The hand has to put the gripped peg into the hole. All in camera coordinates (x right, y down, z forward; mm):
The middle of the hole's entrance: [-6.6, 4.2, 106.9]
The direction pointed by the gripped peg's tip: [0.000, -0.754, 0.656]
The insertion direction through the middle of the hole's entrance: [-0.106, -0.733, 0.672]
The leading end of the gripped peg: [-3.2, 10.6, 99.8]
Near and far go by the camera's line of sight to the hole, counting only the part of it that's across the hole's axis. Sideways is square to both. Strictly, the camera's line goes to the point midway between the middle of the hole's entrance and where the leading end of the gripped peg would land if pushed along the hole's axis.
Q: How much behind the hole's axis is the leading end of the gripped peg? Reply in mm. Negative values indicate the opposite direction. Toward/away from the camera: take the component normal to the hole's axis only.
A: -0.9

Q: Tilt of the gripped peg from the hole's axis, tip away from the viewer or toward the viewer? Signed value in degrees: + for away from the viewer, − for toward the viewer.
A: -1

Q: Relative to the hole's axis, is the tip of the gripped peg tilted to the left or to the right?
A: right

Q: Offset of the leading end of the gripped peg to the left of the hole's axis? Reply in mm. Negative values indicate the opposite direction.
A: -2.4
